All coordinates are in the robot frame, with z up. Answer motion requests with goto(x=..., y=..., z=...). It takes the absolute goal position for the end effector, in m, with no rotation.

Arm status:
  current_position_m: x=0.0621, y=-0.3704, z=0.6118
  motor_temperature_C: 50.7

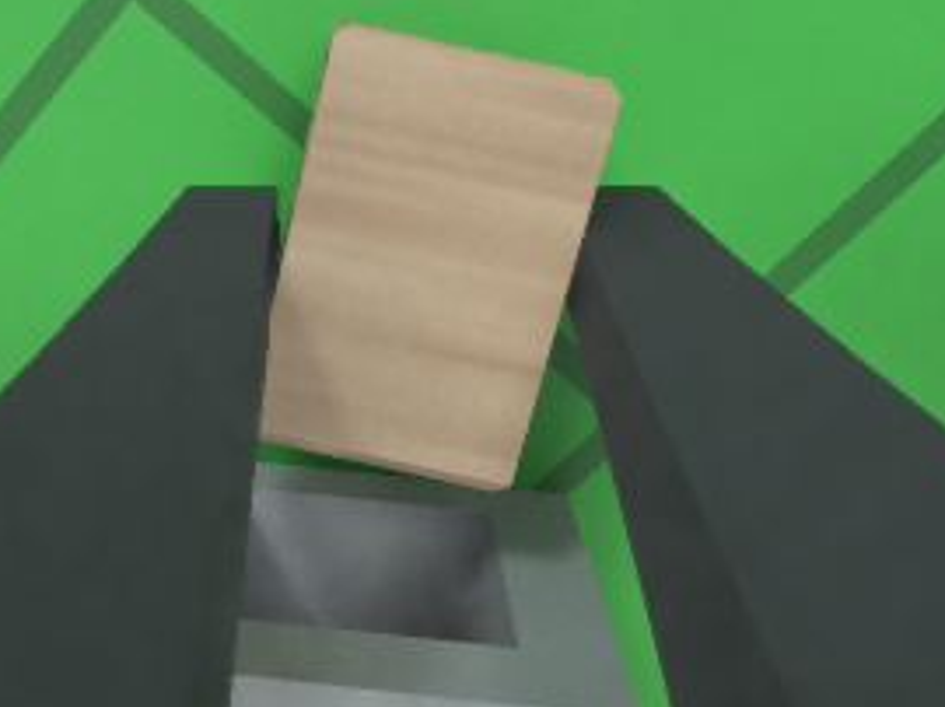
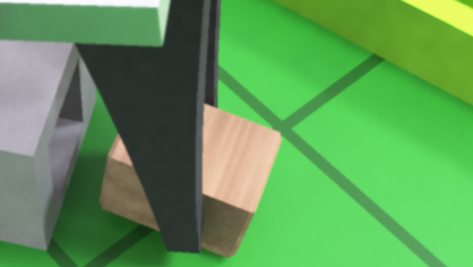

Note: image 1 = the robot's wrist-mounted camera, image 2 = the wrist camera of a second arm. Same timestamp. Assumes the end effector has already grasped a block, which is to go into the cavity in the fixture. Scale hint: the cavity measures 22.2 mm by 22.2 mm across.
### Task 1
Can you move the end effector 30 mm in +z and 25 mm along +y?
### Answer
goto(x=0.0621, y=-0.3454, z=0.6418)
